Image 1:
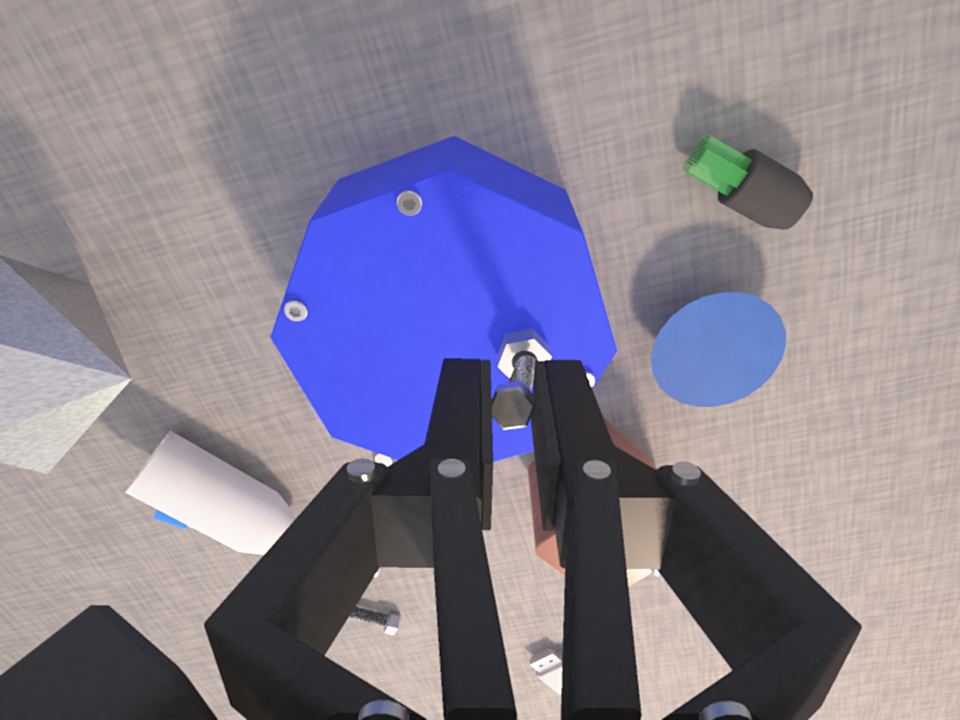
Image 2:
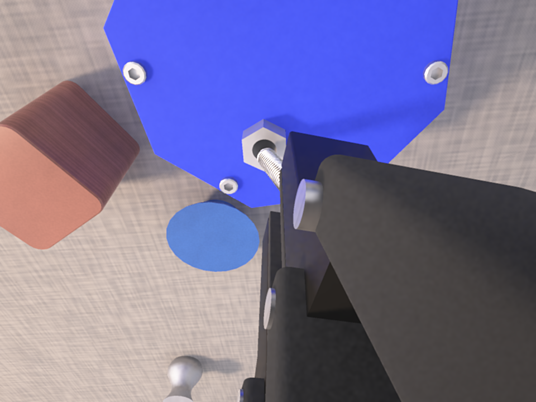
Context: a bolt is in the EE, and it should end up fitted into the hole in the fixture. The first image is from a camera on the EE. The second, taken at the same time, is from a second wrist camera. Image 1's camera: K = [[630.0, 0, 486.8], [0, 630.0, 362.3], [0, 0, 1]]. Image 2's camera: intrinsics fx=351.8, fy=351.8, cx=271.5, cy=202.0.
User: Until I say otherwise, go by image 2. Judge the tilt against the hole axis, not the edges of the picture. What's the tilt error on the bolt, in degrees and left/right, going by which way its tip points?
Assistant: 18° left
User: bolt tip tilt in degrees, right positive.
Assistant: -18
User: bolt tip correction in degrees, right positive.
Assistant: 18
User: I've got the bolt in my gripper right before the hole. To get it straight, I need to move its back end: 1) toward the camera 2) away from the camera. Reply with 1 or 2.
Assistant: 2
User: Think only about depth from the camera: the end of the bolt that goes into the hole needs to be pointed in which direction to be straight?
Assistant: Toward the camera
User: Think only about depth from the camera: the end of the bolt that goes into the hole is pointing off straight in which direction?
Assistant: Away from the camera
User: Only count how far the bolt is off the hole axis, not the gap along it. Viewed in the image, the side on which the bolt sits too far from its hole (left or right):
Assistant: Right
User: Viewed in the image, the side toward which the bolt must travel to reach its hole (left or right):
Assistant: Left
